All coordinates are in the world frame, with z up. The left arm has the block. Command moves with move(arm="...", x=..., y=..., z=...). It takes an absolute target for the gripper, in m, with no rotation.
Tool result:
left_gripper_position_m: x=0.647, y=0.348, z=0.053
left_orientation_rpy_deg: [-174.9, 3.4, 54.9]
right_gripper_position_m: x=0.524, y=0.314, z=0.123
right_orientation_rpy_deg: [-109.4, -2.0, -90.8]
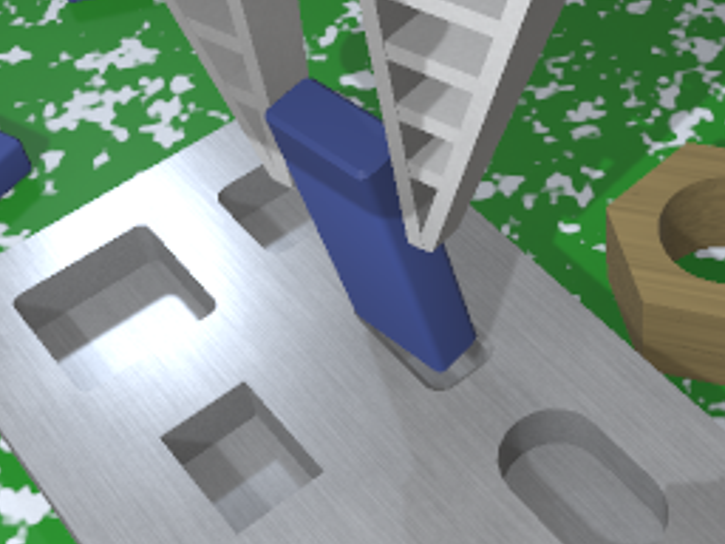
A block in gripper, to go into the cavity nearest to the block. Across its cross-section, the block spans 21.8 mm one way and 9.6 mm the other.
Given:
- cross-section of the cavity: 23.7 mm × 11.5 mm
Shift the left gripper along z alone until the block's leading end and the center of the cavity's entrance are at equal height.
move(arm="left", x=0.647, y=0.348, z=0.050)
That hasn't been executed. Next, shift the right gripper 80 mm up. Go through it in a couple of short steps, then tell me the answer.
Now at x=0.524, y=0.314, z=0.123
Move by x=0.000, y=0.000, z=0.080
x: 0.524 + 0.000 = 0.524
y: 0.314 + 0.000 = 0.314
z: 0.123 + 0.080 = 0.203
=> move(arm="right", x=0.524, y=0.314, z=0.203)
